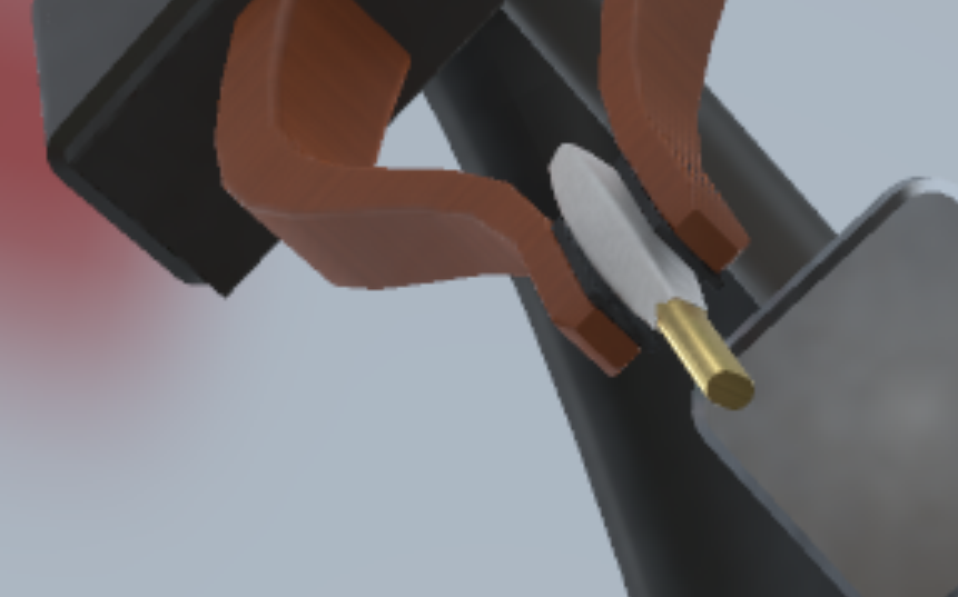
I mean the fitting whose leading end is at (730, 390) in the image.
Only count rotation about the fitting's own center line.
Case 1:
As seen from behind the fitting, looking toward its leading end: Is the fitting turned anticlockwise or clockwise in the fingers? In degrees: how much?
Clockwise, 17 degrees

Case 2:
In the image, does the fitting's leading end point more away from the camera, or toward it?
Toward

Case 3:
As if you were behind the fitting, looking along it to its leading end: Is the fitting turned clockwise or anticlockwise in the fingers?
Clockwise

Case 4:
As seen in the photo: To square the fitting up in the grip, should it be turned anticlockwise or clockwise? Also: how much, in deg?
Clockwise, 17 degrees

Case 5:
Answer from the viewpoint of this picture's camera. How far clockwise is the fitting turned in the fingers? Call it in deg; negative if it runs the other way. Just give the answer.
-17
